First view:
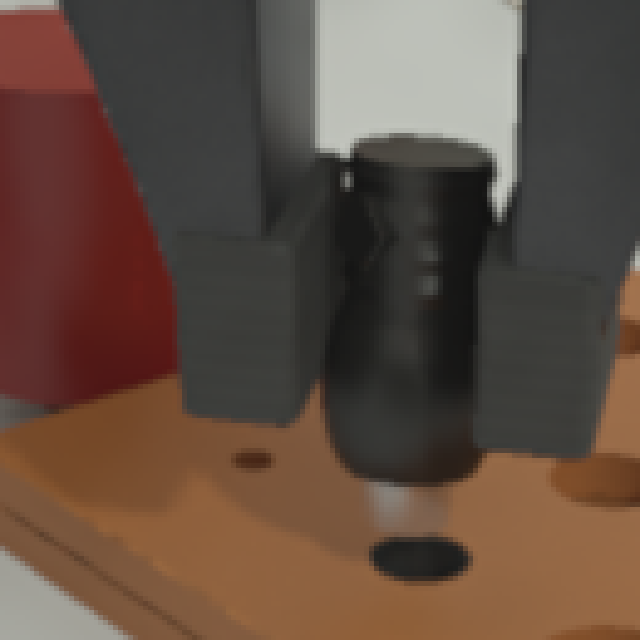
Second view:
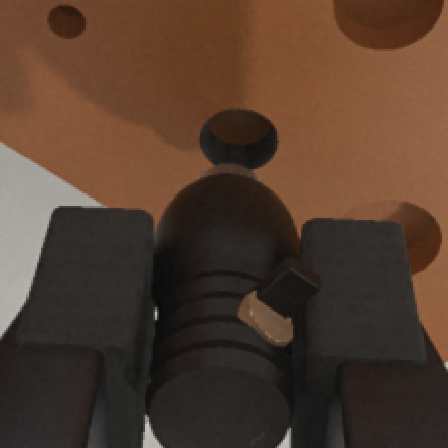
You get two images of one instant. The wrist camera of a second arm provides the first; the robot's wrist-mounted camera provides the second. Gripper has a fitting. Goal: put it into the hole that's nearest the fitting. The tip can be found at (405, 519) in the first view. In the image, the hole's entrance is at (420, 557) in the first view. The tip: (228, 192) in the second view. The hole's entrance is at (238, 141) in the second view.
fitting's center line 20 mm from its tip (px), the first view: (416, 293)
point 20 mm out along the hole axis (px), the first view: (425, 350)
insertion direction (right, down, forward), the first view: [-0.06, 0.82, 0.58]
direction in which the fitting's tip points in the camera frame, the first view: [-0.08, 0.87, 0.48]
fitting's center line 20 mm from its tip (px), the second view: (223, 316)
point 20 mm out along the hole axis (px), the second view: (233, 266)
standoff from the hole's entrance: 5.5 mm
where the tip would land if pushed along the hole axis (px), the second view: (230, 161)
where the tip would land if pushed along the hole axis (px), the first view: (404, 573)
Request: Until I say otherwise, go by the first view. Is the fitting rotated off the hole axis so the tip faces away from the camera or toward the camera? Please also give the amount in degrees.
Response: toward, 6°
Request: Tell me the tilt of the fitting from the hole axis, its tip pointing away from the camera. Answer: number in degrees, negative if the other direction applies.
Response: -6
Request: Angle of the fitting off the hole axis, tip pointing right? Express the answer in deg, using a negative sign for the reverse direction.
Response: -1
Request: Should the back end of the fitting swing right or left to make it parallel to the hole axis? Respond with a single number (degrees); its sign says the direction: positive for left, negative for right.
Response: 1
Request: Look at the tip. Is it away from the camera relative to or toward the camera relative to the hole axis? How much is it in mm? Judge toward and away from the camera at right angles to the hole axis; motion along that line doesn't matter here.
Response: toward, 2.9 mm
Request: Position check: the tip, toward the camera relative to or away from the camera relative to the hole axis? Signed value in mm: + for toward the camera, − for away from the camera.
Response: 2.9
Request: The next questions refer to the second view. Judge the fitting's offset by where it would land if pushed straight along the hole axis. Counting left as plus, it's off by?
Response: 0.9 mm
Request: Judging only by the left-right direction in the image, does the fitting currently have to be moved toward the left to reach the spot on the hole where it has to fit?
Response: No
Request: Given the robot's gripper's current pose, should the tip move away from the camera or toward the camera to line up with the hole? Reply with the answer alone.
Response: toward
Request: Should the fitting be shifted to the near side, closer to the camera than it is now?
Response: Yes
